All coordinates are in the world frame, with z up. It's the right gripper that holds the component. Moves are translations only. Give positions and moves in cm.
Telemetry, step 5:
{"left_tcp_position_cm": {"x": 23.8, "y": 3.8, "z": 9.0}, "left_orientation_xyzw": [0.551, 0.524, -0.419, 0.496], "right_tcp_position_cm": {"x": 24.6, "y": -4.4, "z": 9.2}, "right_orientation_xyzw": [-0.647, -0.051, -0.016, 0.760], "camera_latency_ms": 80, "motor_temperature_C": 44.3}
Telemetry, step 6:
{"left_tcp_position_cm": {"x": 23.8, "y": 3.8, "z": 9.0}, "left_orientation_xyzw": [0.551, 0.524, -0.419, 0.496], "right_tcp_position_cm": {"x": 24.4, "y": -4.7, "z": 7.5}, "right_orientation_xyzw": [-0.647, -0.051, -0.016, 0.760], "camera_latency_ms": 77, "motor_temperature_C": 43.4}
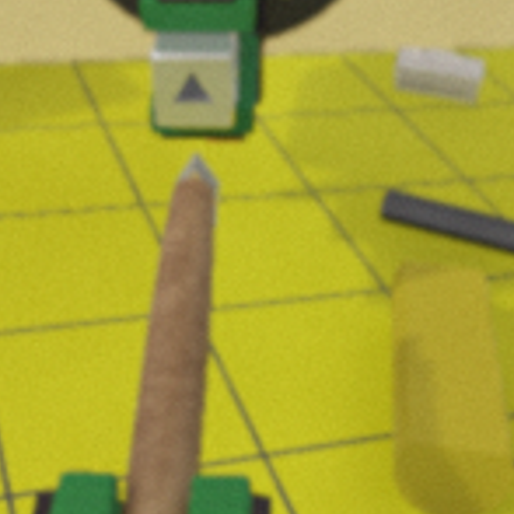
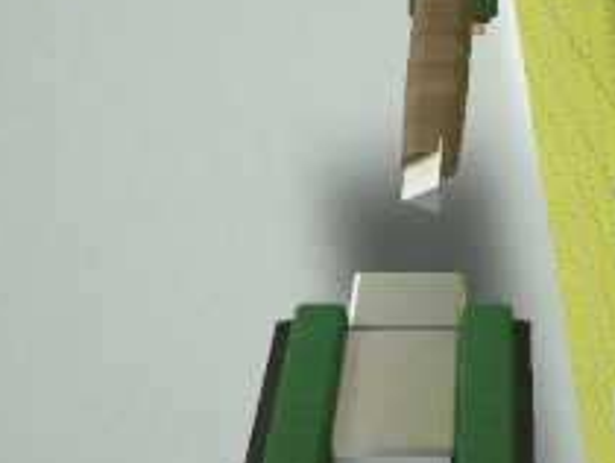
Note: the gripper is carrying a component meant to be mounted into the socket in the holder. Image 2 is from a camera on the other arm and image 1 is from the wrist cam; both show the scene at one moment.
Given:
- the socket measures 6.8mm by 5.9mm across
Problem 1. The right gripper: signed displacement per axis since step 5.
{"x": -0.2, "y": -0.3, "z": -1.7}

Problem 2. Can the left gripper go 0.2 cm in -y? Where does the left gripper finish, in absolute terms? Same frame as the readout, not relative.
{"x": 23.8, "y": 3.6, "z": 9.0}
